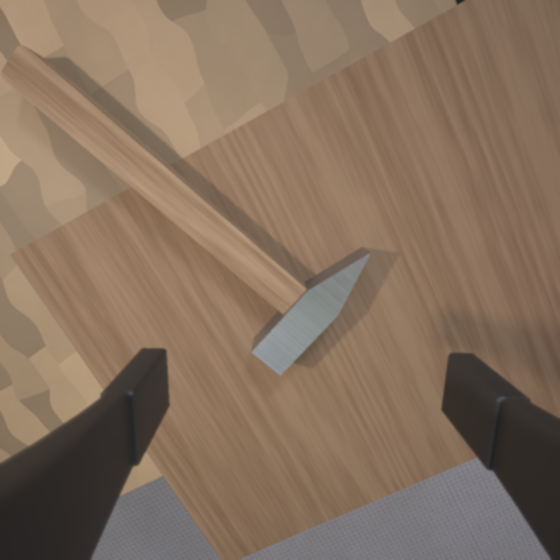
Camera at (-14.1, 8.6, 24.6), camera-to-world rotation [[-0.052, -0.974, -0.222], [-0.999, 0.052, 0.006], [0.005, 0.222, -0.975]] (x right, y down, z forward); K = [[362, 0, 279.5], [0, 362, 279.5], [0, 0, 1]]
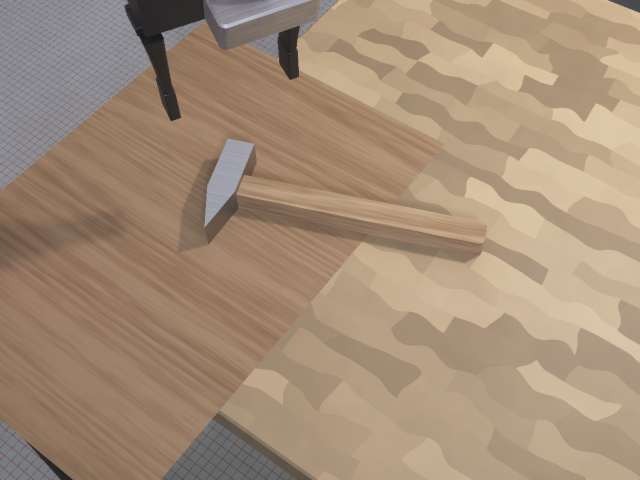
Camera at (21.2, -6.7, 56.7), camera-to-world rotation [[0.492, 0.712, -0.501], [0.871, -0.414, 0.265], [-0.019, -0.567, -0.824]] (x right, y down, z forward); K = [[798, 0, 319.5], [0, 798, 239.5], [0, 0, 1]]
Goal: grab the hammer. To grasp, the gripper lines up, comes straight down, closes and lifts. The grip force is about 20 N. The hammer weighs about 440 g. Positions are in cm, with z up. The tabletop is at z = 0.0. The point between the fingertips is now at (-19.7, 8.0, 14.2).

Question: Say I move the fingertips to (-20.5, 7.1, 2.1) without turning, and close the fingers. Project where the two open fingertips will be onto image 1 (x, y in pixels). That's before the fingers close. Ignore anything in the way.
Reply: (238, 296) and (372, 298)

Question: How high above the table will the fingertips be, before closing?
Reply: 2.1 cm

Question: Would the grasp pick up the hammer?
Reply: Yes

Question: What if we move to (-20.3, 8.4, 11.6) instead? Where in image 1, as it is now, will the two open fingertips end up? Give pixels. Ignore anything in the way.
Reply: (178, 360) and (400, 363)

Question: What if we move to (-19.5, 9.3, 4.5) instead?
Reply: (194, 293) and (344, 295)

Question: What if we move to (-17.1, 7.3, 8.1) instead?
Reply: (215, 260) and (402, 264)

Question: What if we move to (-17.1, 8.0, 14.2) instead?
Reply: (158, 295) and (448, 300)

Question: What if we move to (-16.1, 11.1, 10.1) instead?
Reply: (109, 248) and (323, 252)

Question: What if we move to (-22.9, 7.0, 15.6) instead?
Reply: (200, 495) and (491, 499)

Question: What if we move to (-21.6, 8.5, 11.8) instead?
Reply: (180, 390) and (400, 394)
